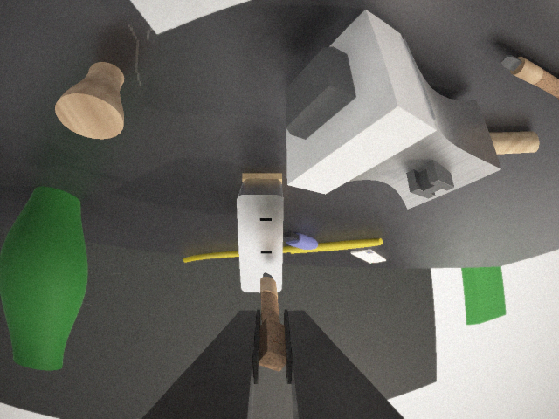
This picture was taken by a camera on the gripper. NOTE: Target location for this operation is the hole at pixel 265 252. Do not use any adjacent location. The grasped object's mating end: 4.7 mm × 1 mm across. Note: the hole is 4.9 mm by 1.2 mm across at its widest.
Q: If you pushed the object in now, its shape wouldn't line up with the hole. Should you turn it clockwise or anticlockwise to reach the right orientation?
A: Turn it anticlockwise.

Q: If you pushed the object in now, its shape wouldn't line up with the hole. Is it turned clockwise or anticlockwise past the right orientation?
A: It's turned clockwise past it.

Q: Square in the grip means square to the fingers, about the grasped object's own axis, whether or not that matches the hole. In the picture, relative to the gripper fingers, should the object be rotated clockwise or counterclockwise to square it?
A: It should be rotated counterclockwise.

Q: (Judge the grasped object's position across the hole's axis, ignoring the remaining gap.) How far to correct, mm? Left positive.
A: 1.1 mm

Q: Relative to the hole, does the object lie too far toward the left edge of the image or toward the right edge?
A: It lies too far toward the right edge.

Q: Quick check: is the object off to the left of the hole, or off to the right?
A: It's off to the right.

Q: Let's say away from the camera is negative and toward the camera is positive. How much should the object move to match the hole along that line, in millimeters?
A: +8.1 mm

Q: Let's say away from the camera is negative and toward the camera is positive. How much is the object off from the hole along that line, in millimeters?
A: -8.1 mm

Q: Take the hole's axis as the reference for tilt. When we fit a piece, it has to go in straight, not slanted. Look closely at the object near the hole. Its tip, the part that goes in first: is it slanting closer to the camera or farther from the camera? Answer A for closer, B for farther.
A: B

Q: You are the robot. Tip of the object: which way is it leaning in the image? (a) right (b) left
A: b

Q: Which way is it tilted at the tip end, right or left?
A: left
